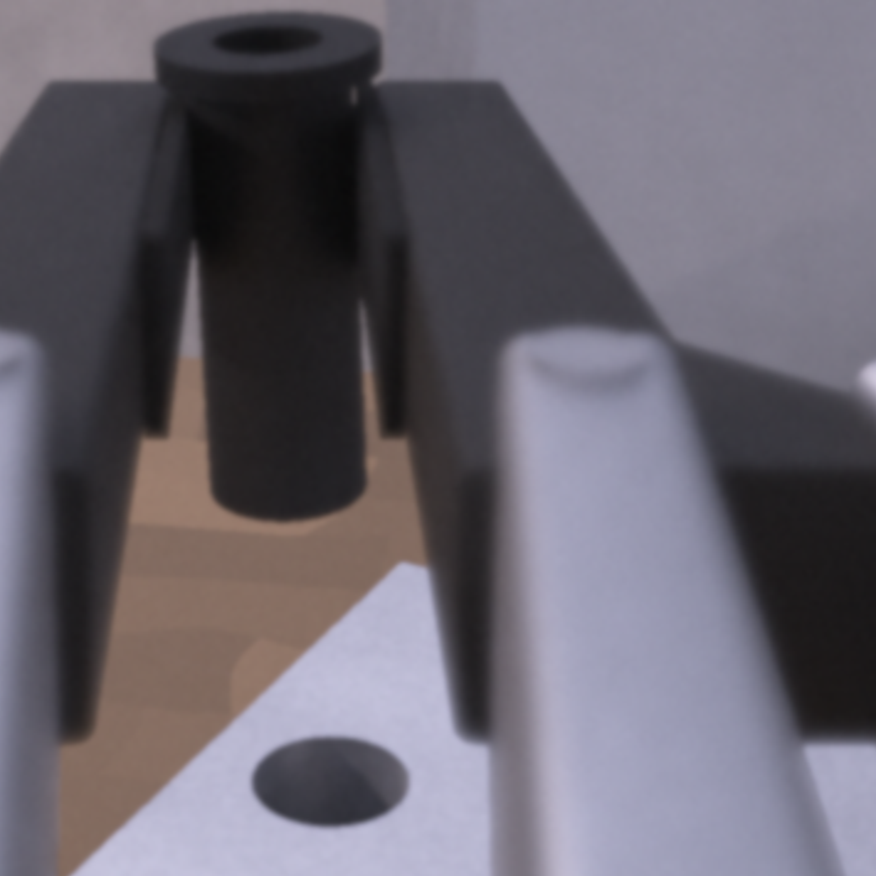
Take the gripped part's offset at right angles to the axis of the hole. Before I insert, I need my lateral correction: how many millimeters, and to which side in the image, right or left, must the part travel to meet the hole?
2.7 mm, right

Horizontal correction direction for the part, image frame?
right

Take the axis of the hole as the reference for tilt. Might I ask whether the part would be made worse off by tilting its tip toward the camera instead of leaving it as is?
No
